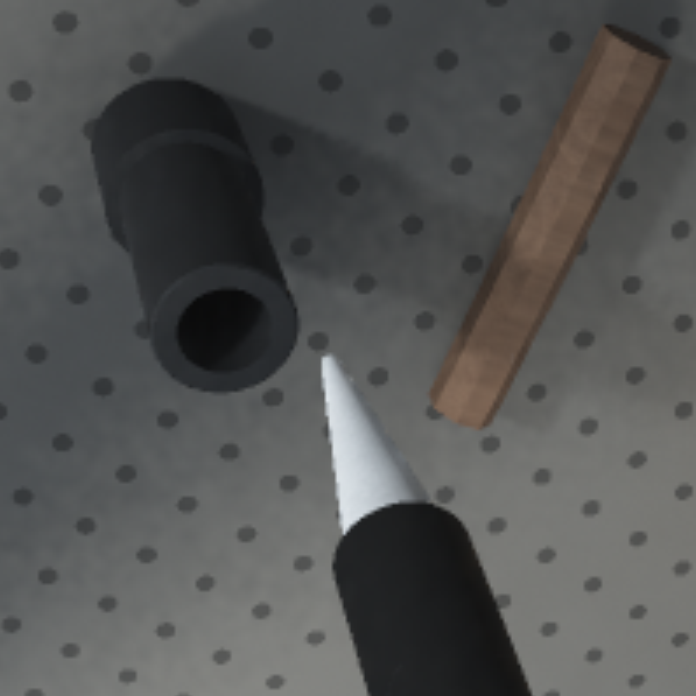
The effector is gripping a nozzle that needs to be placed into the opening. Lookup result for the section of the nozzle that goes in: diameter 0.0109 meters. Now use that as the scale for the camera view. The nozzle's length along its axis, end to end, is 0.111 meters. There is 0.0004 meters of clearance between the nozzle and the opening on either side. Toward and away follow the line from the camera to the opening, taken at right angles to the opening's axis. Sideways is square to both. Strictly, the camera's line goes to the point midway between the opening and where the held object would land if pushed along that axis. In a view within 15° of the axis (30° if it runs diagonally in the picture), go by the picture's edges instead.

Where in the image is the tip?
(330, 363)
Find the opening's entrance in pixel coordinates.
(225, 331)
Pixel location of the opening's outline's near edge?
(210, 291)
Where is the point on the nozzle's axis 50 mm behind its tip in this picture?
(433, 647)
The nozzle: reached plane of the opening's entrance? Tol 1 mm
no
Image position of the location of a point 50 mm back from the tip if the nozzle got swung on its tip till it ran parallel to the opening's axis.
(432, 647)
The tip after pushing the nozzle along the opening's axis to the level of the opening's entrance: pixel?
(308, 305)
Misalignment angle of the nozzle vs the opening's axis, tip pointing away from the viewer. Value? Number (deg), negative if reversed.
0.0
